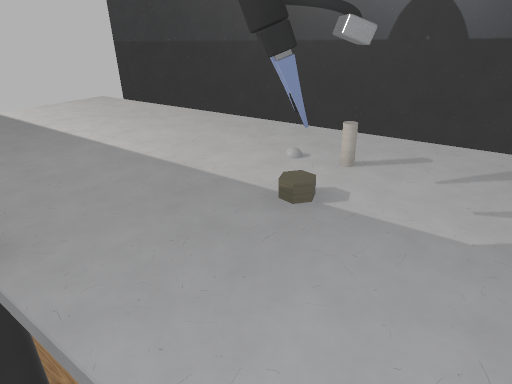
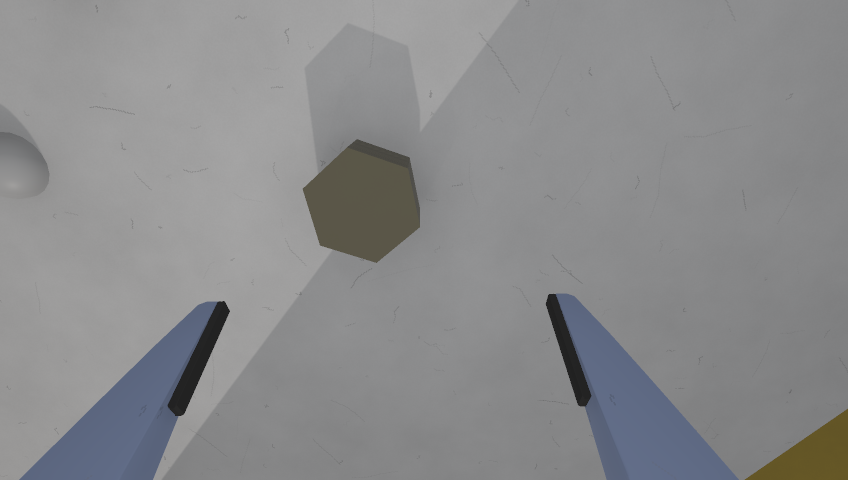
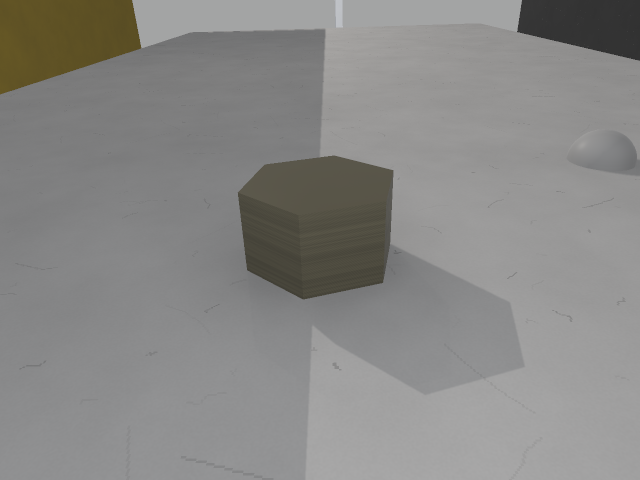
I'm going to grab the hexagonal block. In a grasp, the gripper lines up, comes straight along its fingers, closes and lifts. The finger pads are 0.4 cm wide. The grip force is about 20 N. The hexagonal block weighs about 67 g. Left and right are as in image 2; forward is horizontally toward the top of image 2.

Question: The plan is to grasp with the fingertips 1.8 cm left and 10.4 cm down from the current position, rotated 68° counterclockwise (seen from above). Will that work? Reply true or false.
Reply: true
